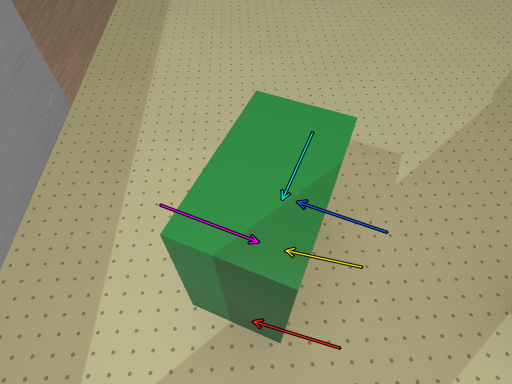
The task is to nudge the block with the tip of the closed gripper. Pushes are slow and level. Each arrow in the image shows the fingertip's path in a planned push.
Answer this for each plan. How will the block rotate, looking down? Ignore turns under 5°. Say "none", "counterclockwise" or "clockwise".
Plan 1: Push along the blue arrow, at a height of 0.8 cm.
counterclockwise
